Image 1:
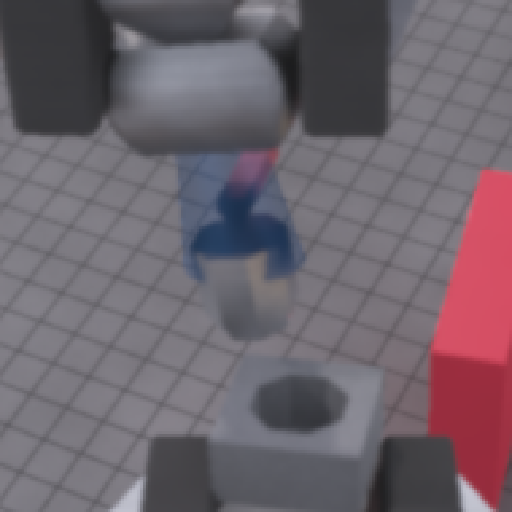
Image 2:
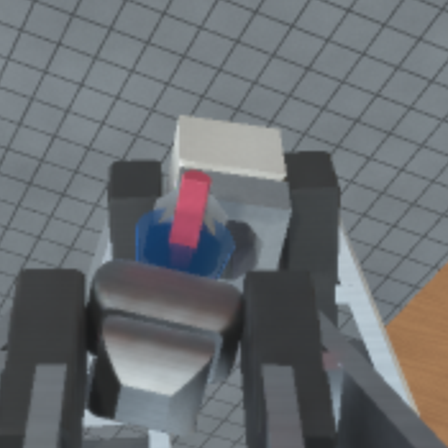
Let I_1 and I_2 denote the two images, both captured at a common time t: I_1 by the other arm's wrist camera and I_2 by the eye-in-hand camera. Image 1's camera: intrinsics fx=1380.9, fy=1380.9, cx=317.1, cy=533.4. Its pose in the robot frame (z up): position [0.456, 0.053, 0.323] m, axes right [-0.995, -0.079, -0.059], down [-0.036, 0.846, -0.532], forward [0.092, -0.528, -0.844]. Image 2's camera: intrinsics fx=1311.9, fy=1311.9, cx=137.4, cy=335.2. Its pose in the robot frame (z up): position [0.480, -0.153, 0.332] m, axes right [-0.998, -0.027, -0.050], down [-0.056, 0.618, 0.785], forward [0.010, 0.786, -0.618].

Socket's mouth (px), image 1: [299, 403]
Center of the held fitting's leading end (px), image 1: [256, 321]
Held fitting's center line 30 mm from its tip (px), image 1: [193, 18]
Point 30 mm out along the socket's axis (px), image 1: [291, 105]
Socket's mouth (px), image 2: [225, 250]
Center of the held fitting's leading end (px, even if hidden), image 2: [191, 211]
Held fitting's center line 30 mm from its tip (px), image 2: [156, 351]
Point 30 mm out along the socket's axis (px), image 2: [235, 395]
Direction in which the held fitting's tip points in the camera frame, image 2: [0.16, -0.57, 0.81]
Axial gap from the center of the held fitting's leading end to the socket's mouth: 3.8 mm
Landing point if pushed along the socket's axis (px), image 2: [191, 195]
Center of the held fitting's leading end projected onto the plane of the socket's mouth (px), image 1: [258, 353]
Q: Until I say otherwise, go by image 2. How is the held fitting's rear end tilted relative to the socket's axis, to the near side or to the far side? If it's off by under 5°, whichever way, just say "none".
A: none
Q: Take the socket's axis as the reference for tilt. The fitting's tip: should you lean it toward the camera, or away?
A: toward
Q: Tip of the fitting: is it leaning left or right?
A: Right.
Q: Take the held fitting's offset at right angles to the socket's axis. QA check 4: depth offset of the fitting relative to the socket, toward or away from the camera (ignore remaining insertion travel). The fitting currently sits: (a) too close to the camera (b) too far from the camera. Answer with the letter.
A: a
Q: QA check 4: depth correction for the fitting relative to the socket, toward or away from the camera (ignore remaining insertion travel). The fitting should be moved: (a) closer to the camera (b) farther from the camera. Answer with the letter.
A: b
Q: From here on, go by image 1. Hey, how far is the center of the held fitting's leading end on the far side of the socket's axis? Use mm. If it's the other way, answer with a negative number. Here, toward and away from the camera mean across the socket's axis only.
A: 8.5
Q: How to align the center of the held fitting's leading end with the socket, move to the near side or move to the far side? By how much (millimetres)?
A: Near side, 8.5 mm
